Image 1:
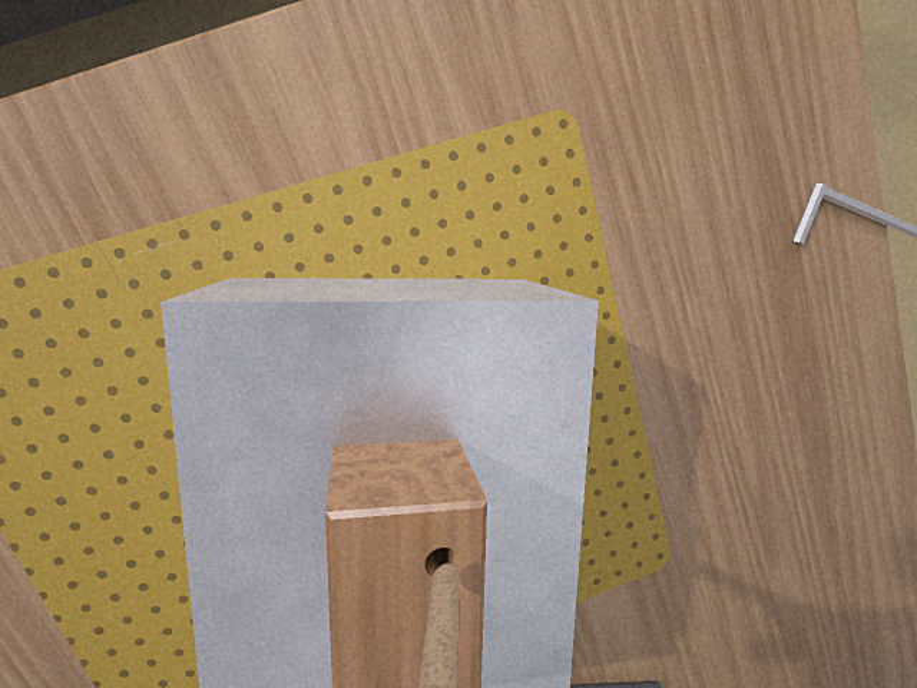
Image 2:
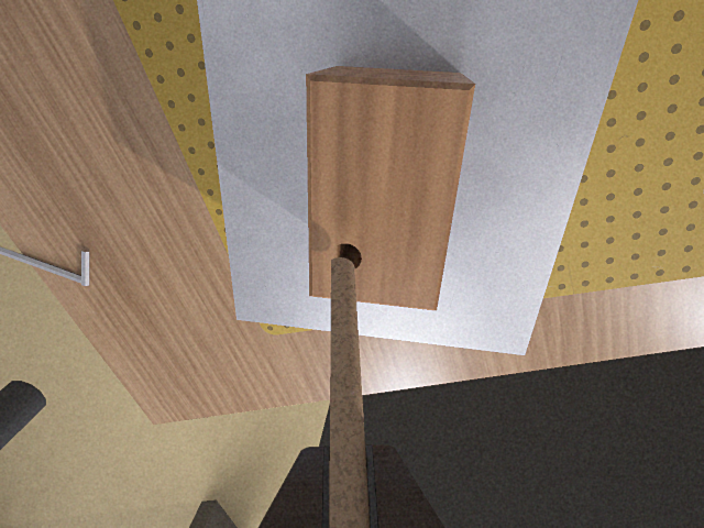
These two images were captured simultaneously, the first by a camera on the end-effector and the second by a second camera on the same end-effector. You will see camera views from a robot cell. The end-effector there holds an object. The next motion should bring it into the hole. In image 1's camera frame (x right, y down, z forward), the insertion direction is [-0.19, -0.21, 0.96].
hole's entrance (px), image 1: x=442, y=563
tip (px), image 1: x=449, y=580
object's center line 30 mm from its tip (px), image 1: x=445, y=648
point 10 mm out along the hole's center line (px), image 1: x=448, y=587
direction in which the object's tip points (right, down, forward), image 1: [0.00, 0.00, 1.00]
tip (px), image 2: x=339, y=269
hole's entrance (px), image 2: x=346, y=257
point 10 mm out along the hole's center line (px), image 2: x=340, y=273
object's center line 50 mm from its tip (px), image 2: x=342, y=438
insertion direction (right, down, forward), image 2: [0.14, -0.48, 0.87]
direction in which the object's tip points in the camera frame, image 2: [-0.04, -0.66, 0.75]
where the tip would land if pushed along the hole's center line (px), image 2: x=344, y=257
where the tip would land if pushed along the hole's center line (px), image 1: x=445, y=563
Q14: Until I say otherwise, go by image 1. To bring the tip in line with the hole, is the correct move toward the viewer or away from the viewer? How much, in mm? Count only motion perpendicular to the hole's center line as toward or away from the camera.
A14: toward, 0.2 mm
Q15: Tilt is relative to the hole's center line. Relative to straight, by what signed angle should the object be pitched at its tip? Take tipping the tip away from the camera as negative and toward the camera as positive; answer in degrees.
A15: +14°
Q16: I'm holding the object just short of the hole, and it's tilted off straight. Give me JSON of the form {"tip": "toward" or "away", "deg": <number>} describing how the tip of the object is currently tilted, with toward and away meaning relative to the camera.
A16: {"tip": "away", "deg": 14}
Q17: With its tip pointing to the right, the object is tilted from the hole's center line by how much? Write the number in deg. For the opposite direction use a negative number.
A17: 8
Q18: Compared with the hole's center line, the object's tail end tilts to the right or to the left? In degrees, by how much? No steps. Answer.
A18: left, 8°
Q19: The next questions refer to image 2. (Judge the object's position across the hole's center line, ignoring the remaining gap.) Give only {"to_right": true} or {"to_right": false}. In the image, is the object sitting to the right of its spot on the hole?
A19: {"to_right": false}
